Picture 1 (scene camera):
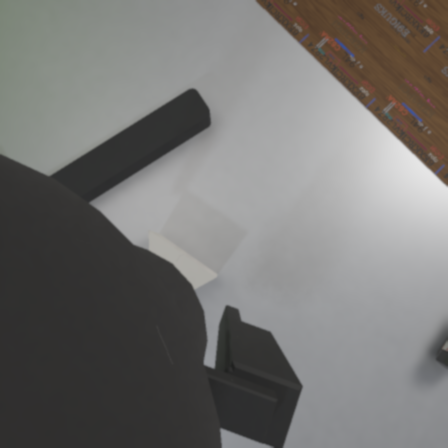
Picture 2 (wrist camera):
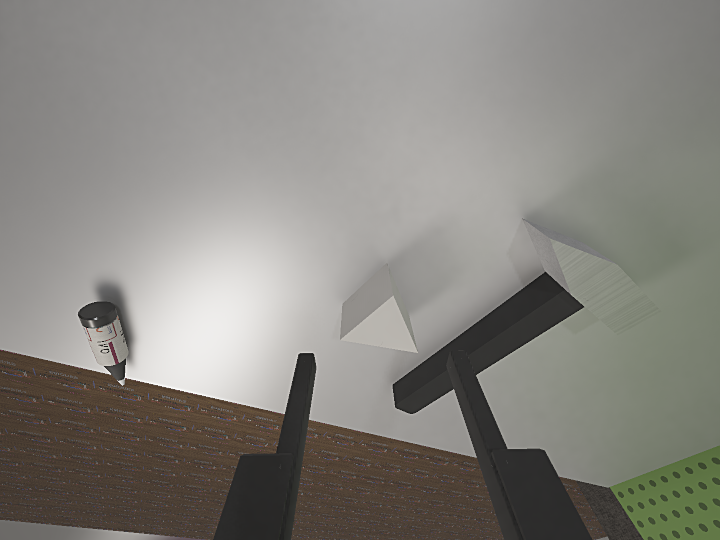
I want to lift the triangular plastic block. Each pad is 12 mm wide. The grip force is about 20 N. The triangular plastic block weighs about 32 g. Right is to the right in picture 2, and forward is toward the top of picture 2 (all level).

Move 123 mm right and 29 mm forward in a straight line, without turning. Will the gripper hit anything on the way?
No
